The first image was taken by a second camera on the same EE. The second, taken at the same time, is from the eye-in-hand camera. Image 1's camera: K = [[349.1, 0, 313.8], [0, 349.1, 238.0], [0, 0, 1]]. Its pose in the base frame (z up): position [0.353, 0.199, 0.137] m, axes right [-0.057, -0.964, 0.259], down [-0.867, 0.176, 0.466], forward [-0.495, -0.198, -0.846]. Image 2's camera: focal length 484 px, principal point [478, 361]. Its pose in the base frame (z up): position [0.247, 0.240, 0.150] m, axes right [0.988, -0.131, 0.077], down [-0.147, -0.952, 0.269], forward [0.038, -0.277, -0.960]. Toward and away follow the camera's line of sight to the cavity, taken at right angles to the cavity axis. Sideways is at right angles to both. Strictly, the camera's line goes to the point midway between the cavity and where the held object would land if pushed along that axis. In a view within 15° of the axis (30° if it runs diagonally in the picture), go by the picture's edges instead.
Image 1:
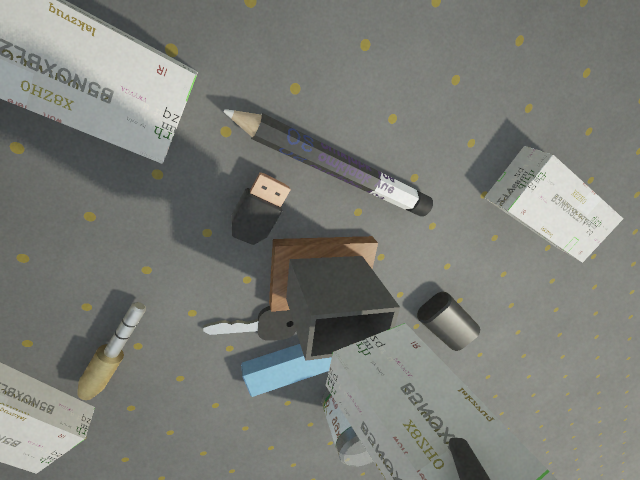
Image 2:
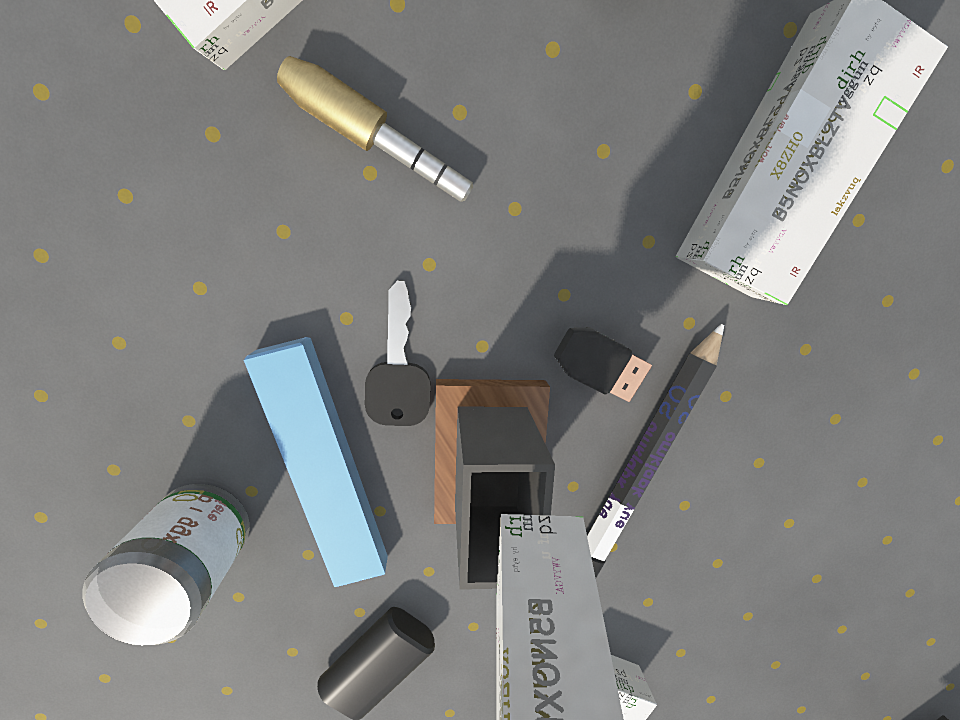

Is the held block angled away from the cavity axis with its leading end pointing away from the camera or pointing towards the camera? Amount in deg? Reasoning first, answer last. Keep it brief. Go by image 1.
If it were straight, the held block would be seen about 52° from end-on
It's seen about 65° from end-on
Its tail end leans 65 - 52 = 13° away from the camera, so its leading end points towards the camera
Final answer: Towards, 13°

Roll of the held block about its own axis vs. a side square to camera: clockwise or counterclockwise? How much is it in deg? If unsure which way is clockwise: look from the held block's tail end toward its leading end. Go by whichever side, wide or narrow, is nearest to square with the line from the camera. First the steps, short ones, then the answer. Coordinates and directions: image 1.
Across its leading end, its midline runs from [328, 368] to [398, 338]
Square to the camera, that would run from [331, 381] to [399, 324]
So it's rolled about 34° clockwise
Final answer: Clockwise, 34°

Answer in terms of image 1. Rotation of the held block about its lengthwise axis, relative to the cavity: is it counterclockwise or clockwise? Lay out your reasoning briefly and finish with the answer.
Across its leading end, its midline runs from [328, 368] to [398, 338]
Matched to the cavity, that would run from [328, 367] to [398, 339]
So it's rolled about 2° counterclockwise
Final answer: Counterclockwise

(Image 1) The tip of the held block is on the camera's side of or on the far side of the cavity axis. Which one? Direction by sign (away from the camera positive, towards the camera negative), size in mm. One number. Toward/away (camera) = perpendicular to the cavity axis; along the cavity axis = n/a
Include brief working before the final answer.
Image 1: leading end at [365, 352], cavity at [352, 334]
Image 2: leading end at [536, 561], cavity at [505, 529]
Let g be the gap along the axis, d the offset away from image 1's camera, and s the offset to the right in image 1
s ≈ 1.1 mm
In image 1 it looks 7.6 mm out along the axis: 0.75 g + 0.66 d = 7.6
In image 2 it looks 5.2 mm across the axis (right is positive): -0.96 d + 0.27 s = 5.2
Solving: g = 14.6 mm, d = -5.1 mm
Final answer: -5.1
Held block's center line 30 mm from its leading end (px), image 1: [427, 431]
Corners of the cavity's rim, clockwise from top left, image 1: [315, 319], [394, 311], [385, 347], [310, 356]
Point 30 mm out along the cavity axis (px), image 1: [386, 399]
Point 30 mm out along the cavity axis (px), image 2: [526, 621]
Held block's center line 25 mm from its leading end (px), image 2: [546, 681]
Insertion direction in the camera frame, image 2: [-0.08, -0.27, 0.96]
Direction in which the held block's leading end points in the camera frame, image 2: [0.03, -0.51, 0.86]
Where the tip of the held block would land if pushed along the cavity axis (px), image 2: [525, 523]
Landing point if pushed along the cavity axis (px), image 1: [351, 324]

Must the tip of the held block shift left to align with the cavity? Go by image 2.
Yes

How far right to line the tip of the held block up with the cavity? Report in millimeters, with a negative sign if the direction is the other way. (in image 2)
-5.2
